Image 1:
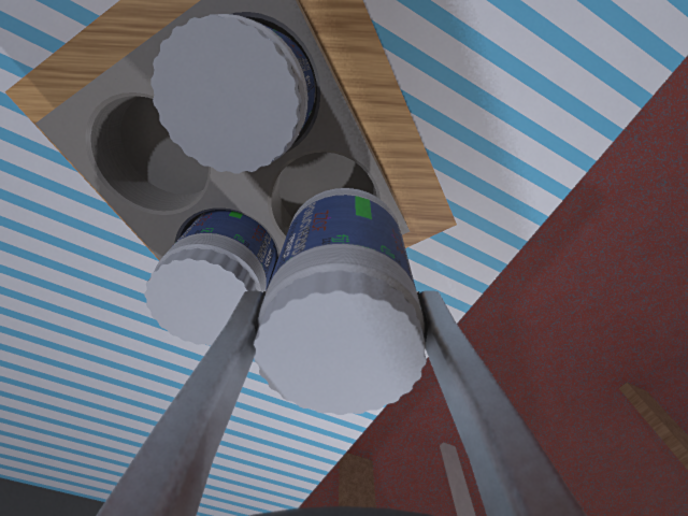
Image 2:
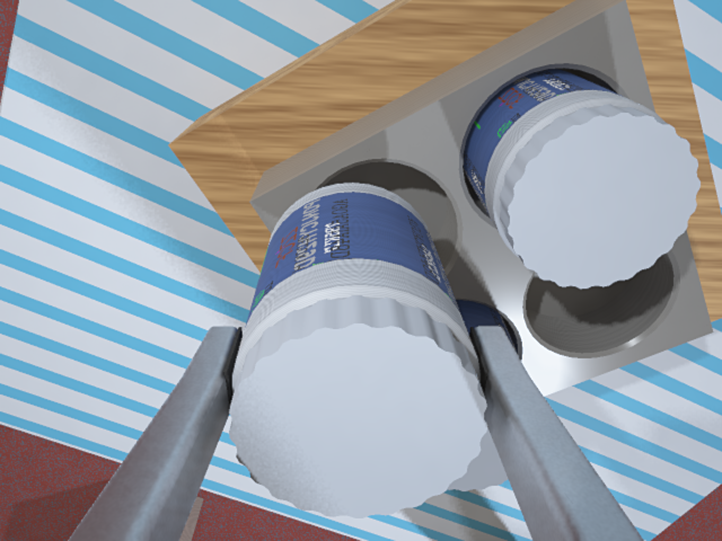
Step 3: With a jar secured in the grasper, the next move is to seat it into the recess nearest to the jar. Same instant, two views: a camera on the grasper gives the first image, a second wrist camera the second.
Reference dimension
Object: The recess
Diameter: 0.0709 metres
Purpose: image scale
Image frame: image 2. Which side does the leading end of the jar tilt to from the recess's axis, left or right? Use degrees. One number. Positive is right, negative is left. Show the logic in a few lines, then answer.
Leading end at [351, 260]
50 mm back along its center line: [354, 332]
If it were straight, that would be at [349, 335]
The difference has a component of 4.8 px right
At about 3.22 px/mm, that's 4.8 / 3.22 = 1.5 mm
Its tail end leans asin(1.5 / 50) = 2° that way, so its leading end points left
Final answer: -2
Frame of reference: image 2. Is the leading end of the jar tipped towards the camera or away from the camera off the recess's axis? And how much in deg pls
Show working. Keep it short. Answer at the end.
Leading end at [351, 260]
50 mm back along its center line: [354, 332]
If it were straight, that would be at [349, 335]
The difference has a component of 3.0 px towards the camera
At about 2.63 px/mm, that's 3.0 / 2.63 = 1.1 mm
Its tail end leans asin(1.1 / 50) = 1° that way, so its leading end points away from the camera
Final answer: 1° away
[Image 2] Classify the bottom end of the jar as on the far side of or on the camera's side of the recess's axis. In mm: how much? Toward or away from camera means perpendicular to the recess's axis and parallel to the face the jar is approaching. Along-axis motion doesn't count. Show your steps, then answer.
Image 2: leading end at [351, 260], recess at [380, 238]
Image 1: leading end at [344, 240], recess at [324, 207]
Let g be the gap along the axis, d the offset away from image 2's camera, and s the offset to the right in image 2
s ≈ -13.0 mm
In image 2 it looks 7.6 mm out along the axis: 0.43 g + 0.9 d + 0.06 s = 7.6
In image 1 it looks 17.6 mm out along the axis: 0.37 g - 0.92 d + 0.17 s = 17.6
Solving: g = 35.1 mm, d = -7.4 mm
Final answer: 7.4 mm to the camera's side
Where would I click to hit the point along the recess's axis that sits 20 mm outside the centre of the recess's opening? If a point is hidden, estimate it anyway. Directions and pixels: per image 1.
[322, 219]
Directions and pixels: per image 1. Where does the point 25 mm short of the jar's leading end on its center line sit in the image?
[343, 262]
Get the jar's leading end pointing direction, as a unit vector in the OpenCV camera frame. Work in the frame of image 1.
[0.03, -0.51, 0.86]
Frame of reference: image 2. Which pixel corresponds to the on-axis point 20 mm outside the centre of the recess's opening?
[382, 258]
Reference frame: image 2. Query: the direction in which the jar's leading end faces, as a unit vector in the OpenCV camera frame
[-0.03, -0.46, 0.89]
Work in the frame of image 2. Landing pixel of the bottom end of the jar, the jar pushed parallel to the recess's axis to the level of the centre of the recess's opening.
[351, 224]
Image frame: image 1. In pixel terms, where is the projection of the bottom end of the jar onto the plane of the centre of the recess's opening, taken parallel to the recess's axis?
[344, 216]
